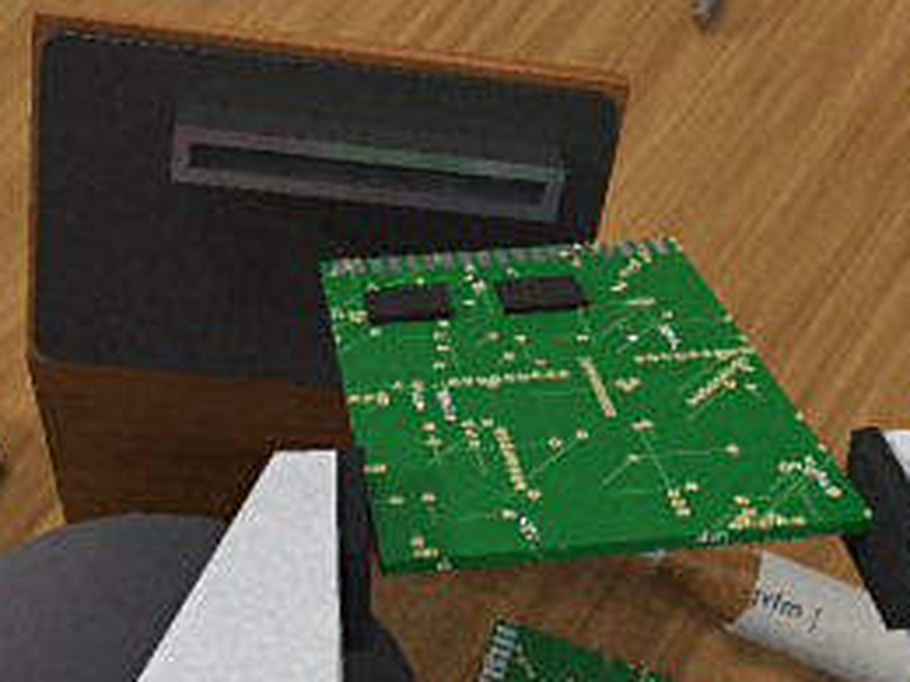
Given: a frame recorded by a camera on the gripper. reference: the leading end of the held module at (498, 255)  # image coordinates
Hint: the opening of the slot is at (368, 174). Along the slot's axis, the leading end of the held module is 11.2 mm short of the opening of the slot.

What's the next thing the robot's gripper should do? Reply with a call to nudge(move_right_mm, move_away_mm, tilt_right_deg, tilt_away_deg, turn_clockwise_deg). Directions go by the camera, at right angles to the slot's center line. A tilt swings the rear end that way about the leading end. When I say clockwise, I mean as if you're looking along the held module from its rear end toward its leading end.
nudge(-13.4, -7.2, -5, 1, 9)
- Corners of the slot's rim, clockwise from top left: (190, 141), (546, 182), (541, 206), (188, 167)
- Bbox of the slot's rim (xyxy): [188, 141, 546, 206]
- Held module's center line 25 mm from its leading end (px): (545, 358)
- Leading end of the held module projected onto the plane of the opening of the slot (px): (489, 213)
